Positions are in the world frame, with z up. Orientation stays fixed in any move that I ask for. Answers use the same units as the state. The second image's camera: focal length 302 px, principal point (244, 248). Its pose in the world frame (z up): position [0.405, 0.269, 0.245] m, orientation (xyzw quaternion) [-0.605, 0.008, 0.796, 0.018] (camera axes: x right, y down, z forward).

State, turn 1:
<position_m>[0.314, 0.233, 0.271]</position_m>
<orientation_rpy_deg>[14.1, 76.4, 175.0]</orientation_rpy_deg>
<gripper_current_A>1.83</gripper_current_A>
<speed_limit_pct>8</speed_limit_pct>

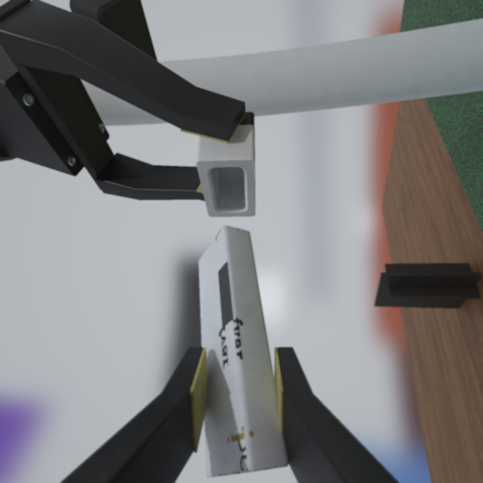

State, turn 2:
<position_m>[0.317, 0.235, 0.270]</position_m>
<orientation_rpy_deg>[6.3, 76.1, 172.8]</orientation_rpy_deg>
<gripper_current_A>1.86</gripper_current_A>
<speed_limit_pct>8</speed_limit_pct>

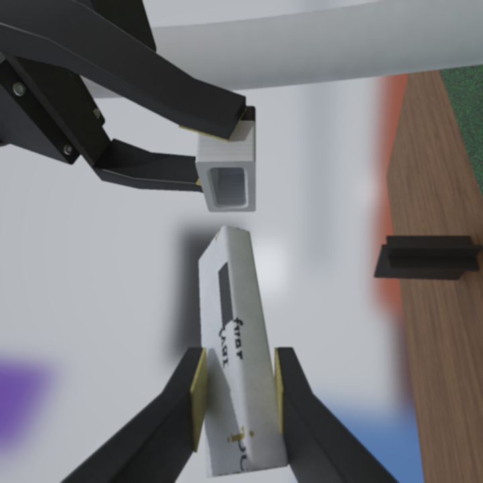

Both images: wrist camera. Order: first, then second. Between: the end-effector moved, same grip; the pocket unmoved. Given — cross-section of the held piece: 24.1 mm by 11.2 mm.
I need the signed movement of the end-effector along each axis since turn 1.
[0.003, 0.002, -0.001]

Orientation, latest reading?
[6.3, 76.1, 172.8]
